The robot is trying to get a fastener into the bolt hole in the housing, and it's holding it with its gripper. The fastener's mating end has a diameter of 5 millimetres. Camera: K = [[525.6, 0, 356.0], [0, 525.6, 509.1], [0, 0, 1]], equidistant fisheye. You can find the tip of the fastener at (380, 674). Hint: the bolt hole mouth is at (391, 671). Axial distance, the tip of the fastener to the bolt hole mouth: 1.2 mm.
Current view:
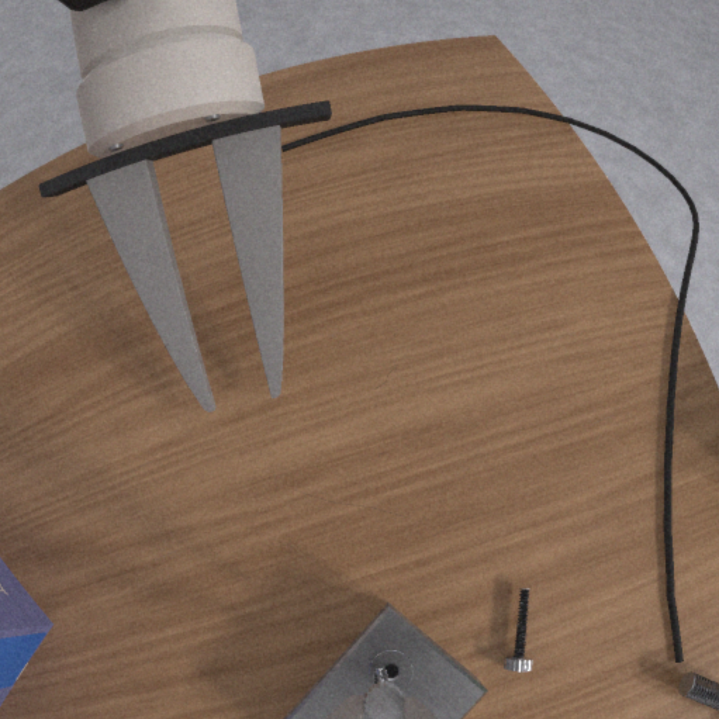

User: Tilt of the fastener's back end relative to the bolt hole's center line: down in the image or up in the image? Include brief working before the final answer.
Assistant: Leading end at (380, 674)
30 mm back along its center line: (383, 700)
If it were straight, that would be at (378, 692)
The difference has a component of 7.3 px down in the image
At about 3.14 px/mm, that's 7.3 / 3.14 = 2.3 mm
Its back end leans asin(2.3 / 30) = 4° that way, so its leading end points up in the image
Answer: Down

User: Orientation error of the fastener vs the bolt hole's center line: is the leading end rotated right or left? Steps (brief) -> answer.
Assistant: Leading end at (380, 674)
30 mm back along its center line: (383, 700)
If it were straight, that would be at (378, 692)
The difference has a component of 4.8 px right
At about 3.3 px/mm, that's 4.8 / 3.3 = 1.5 mm
Its back end leans asin(1.5 / 30) = 3° that way, so its leading end points left
Answer: Left

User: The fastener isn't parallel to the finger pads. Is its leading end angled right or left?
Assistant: Left

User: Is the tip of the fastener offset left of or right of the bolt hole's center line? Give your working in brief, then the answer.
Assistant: Leading end at (380, 674), bolt hole at (391, 671)
Gap along the axis ≈ 1.2 mm
Pushed straight in, it lands at (380, 673)
Its miss has a component of 10.7 px left
Scale that way ≈ 2.77 px/mm
Offset = 10.7 / 2.77 = 3.9 mm
Answer: Left
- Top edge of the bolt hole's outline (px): (391, 664)
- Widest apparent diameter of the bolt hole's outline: 15 px
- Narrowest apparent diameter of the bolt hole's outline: 14 px
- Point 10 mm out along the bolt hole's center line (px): (391, 677)
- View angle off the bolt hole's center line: 11°
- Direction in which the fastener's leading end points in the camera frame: [0.01, 0.04, 1.00]
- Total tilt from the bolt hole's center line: 5°
